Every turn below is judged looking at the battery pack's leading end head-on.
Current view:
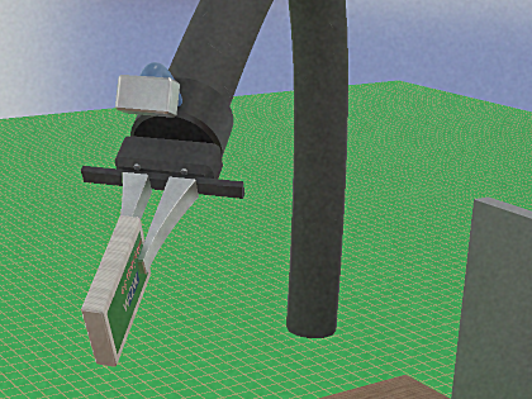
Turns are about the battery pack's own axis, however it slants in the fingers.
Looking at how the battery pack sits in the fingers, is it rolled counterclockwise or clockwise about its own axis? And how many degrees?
clockwise, 1°
